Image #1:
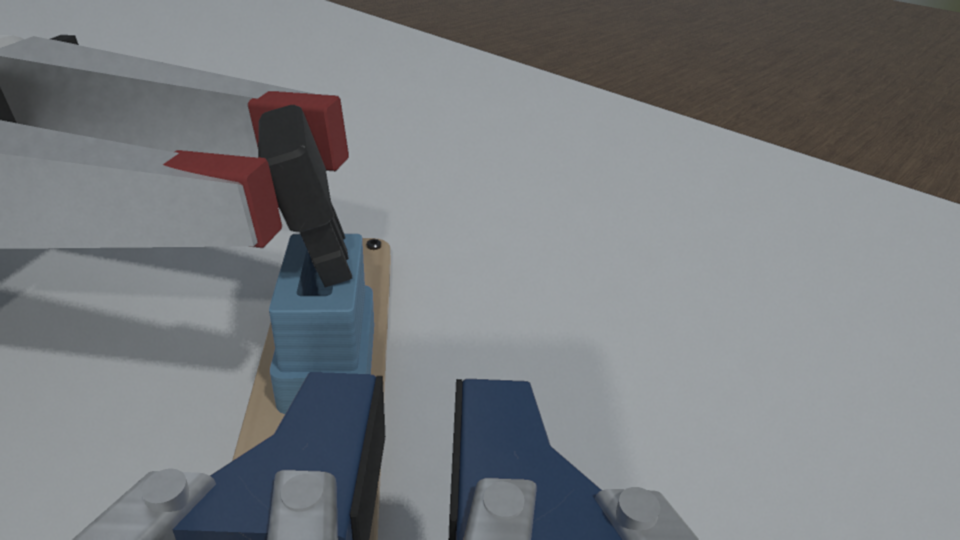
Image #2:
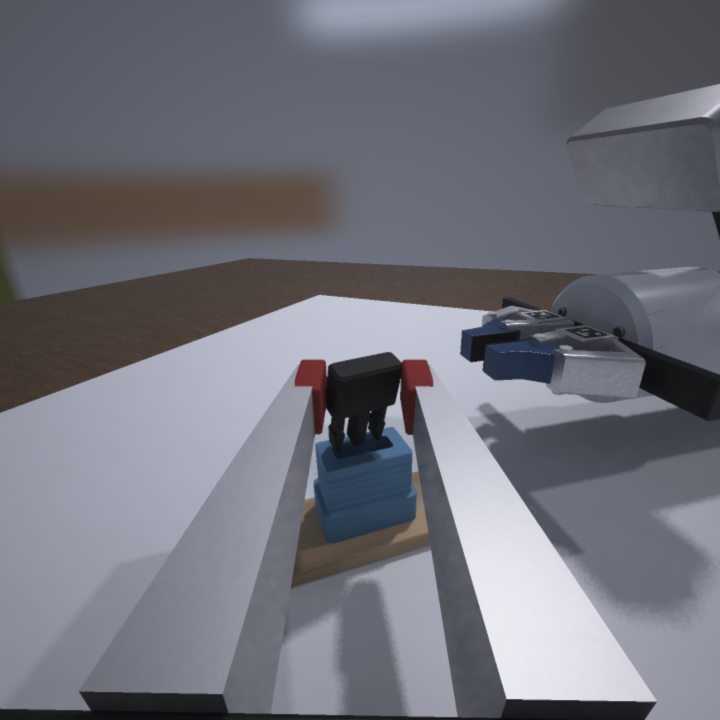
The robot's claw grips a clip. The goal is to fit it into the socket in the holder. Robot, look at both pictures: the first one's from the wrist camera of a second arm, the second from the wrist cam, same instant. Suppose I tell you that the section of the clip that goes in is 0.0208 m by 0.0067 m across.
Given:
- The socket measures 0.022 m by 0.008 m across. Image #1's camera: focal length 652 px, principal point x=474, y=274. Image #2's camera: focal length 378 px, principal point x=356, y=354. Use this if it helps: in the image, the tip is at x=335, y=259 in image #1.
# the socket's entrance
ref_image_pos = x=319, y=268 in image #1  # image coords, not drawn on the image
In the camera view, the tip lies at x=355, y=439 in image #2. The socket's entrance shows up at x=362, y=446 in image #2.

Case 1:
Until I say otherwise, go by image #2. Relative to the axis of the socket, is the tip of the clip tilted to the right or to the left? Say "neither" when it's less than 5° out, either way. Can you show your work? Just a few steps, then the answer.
Tip at x=355, y=439
30 mm back along its center line: x=365, y=376
If it were straight, that would be at x=352, y=365
The difference has a component of 12.5 px to the right
At about 2.97 px/mm, that's 12.5 / 2.97 = 4.2 mm
Its tail end leans asin(4.2 / 30) = 8° that way, so its tip points to the left
Answer: Left

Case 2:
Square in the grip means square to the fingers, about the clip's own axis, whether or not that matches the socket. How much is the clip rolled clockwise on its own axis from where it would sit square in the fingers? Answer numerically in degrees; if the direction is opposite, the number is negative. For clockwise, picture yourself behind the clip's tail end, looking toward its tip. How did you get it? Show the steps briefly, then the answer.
Across its tip, its midline runs from x=332, y=446 to x=376, y=432
Square in the fingers, that would run from x=330, y=437 to x=379, y=441
So it's rolled about 28° anticlockwise
Answer: -28

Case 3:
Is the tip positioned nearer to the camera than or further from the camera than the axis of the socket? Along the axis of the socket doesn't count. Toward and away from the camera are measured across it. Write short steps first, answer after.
Image #2: tip at x=355, y=439, socket at x=362, y=446
Image #1: tip at x=335, y=259, socket at x=319, y=268
Let g be the gap along the axis, d the offset away from image #2's camera, and s the offset to the right in image #2
s ≈ -2.8 mm
In image #2 it looks 2.7 mm out along the axis: 0.82 g + 0.58 d + 0.01 s = 2.7
In image #1 it looks 3.9 mm across the axis (right is positive): 0.89 d - 0.45 s = 3.9
Solving: g = 1.2 mm, d = 3.0 mm
Answer: Further

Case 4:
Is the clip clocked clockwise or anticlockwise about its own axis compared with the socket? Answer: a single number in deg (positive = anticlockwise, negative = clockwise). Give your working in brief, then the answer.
Across its tip, its midline runs from x=332, y=446 to x=376, y=432
Matched to the socket, that would run from x=330, y=443 to x=378, y=435
So it's rolled about 10° anticlockwise
Answer: 10

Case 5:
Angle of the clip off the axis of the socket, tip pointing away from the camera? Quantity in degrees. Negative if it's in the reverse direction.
13

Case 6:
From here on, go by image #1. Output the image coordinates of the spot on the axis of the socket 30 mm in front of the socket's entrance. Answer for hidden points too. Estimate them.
x=307, y=151

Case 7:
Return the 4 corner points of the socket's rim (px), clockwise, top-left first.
x=308, y=243, x=340, y=243, x=331, y=296, x=295, y=296

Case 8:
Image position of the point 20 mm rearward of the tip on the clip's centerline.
x=305, y=190

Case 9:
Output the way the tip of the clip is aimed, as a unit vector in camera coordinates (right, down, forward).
[0.19, 0.75, 0.64]

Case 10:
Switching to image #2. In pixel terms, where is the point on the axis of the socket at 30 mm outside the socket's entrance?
x=360, y=372

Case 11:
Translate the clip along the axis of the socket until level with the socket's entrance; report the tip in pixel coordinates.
x=355, y=442

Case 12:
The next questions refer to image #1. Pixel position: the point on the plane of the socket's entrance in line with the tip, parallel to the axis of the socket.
x=335, y=264

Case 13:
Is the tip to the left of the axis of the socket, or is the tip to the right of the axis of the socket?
Right

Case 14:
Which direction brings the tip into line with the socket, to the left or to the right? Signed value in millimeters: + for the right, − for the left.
-3.9
